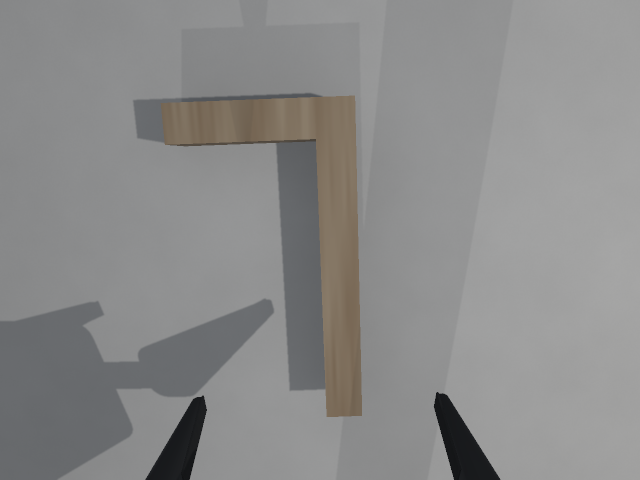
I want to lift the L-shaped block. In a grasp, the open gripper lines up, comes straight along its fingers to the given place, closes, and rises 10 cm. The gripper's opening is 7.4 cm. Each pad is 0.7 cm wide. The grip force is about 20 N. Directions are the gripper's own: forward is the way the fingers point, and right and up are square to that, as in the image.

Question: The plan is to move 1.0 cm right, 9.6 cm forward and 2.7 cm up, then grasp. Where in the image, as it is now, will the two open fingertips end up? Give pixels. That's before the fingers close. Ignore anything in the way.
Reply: (260, 198) and (415, 196)

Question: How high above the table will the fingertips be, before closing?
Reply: 1.4 cm

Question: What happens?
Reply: It's held firmly, and lifts cleanly.

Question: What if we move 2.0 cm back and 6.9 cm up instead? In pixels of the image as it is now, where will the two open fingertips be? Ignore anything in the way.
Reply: (136, 258) and (499, 253)

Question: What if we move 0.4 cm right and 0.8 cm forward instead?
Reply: (223, 381) and (441, 378)

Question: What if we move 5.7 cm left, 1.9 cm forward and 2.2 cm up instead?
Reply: (35, 314) and (258, 310)

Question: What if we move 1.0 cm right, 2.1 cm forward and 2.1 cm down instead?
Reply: (249, 393) and (440, 390)

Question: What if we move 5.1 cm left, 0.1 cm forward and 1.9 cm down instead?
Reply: (65, 438) and (280, 435)
